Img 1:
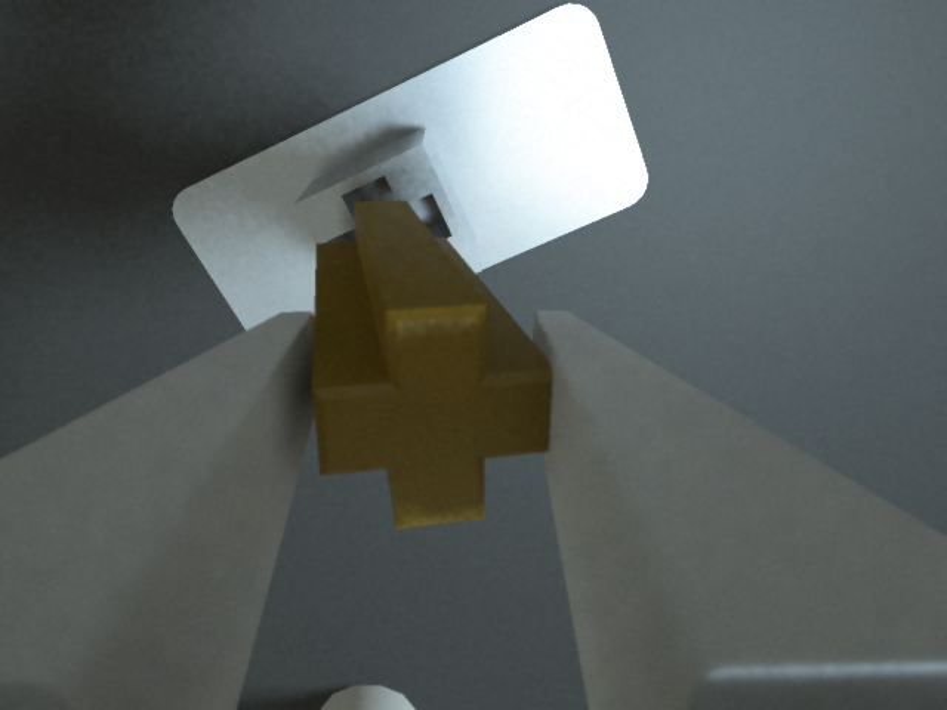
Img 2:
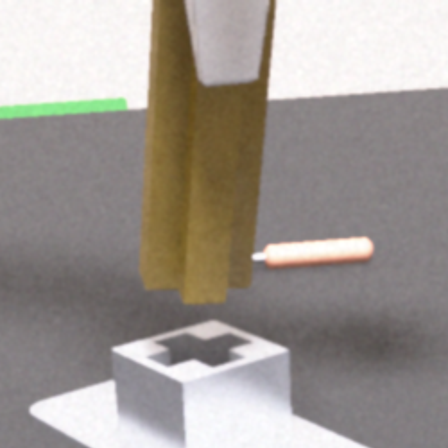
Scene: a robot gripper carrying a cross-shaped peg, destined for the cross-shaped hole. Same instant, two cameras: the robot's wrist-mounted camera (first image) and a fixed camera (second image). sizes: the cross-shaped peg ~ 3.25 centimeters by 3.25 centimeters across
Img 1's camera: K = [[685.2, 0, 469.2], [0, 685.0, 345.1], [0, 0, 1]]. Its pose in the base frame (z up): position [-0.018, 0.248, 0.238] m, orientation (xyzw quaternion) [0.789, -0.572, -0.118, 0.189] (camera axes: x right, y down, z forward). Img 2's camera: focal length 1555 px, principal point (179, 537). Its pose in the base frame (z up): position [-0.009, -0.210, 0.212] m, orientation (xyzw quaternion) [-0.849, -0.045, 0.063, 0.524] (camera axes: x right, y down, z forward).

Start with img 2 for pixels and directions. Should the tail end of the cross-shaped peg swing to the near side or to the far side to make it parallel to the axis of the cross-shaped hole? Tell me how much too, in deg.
far side, 9°
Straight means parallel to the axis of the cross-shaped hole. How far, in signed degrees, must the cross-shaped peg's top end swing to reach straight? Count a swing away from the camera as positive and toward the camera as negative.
+9°
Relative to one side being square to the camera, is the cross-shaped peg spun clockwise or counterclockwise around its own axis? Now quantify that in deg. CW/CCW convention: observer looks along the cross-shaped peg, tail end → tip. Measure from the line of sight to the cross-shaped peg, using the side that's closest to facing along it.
counterclockwise, 12°
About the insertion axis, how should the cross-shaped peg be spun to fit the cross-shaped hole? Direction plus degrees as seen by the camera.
CCW 25°
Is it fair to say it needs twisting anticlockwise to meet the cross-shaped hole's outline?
Yes
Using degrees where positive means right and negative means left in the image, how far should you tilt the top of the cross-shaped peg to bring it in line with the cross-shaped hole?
-7°
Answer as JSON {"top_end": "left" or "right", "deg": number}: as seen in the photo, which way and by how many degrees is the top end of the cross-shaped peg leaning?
{"top_end": "right", "deg": 7}
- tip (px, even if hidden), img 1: (382, 264)
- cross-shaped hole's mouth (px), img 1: (389, 238)
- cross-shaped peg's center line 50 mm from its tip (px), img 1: (404, 325)
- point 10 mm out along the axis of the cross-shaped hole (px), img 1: (387, 249)
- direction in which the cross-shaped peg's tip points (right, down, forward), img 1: [-0.20, -0.34, 0.92]
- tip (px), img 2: (194, 281)
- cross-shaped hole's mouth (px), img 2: (199, 349)
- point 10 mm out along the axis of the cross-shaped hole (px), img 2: (197, 319)
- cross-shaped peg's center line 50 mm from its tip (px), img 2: (205, 123)
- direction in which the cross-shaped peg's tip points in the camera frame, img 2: [-0.06, 0.82, 0.57]
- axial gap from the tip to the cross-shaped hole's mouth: 2.2 cm
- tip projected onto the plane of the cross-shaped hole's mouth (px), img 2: (198, 349)
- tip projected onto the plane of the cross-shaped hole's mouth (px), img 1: (389, 239)
